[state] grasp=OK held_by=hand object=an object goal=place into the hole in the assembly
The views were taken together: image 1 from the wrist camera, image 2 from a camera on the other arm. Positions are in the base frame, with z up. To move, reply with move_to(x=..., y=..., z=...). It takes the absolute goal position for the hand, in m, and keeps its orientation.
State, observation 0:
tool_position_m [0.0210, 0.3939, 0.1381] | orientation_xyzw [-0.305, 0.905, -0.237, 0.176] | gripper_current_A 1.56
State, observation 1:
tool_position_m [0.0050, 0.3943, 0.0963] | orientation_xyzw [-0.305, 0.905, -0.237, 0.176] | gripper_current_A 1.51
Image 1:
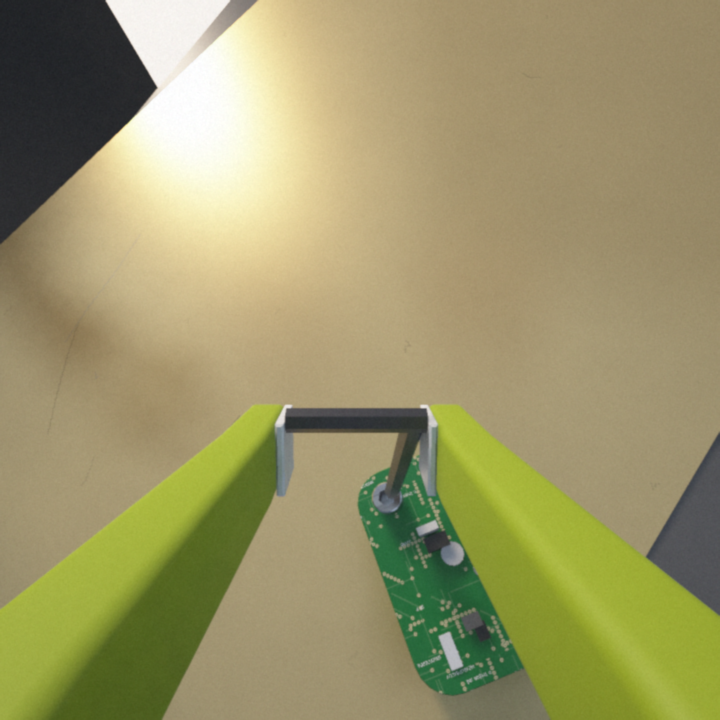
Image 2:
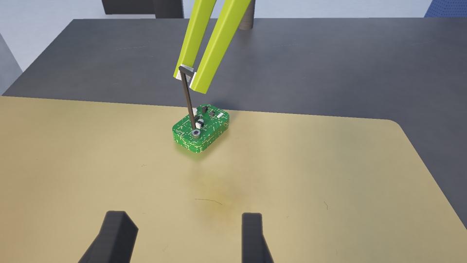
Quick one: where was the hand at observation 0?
[0.0210, 0.3939, 0.1381]
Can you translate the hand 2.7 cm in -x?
move_to(x=-0.0220, y=0.3943, z=0.0963)
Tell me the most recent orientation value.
[-0.305, 0.905, -0.237, 0.176]
